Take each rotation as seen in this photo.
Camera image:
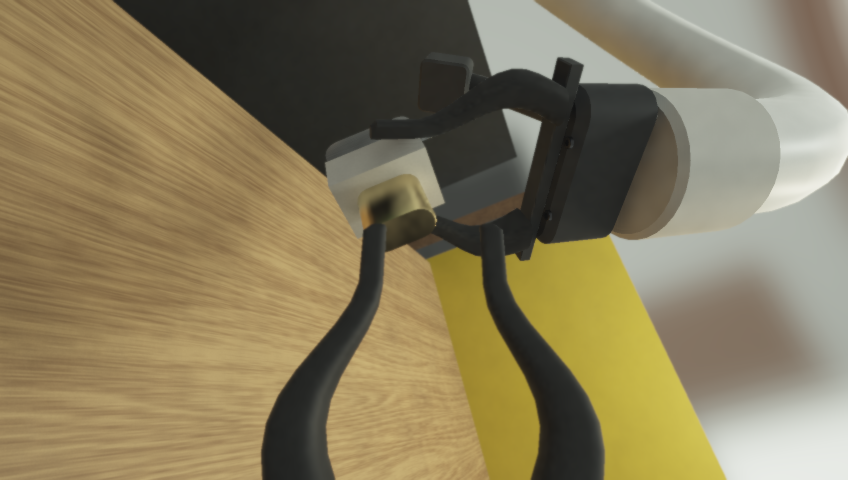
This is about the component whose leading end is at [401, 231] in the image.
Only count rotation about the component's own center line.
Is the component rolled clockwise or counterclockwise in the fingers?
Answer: Counterclockwise
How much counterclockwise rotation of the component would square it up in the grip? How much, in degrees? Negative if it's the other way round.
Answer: -23
